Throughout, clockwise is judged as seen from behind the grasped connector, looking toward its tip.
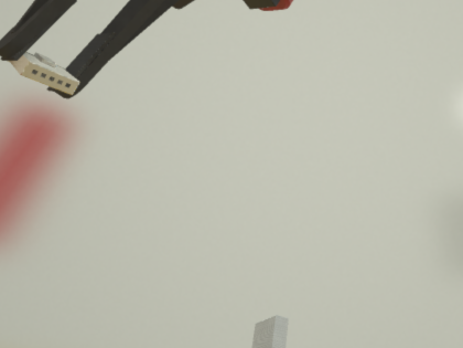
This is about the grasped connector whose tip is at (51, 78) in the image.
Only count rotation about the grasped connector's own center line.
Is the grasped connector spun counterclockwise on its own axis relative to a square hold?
no
